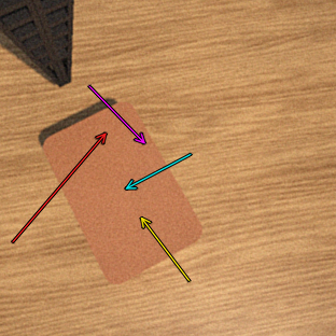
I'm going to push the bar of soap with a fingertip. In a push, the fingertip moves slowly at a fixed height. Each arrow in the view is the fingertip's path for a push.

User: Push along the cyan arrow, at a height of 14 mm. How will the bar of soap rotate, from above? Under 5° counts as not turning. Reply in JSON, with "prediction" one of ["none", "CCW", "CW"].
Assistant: {"prediction": "none"}

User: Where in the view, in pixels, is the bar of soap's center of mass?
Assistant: (120, 190)

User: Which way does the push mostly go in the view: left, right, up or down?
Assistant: left

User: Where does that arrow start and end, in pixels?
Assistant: From (190, 154) to (126, 188)
